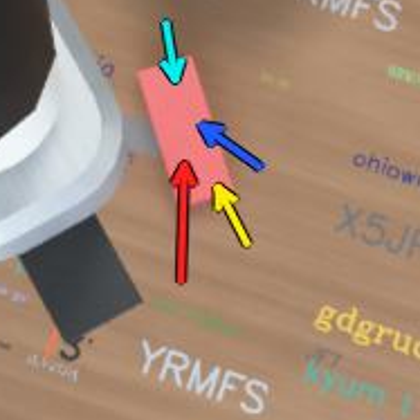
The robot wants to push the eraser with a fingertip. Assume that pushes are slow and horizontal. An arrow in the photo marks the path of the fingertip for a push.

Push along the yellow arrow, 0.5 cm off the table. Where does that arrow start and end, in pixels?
From (246, 243) to (218, 187)

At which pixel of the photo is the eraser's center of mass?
(185, 132)

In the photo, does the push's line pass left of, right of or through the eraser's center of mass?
Through it

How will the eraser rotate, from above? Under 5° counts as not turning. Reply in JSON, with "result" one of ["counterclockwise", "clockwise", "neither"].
{"result": "neither"}
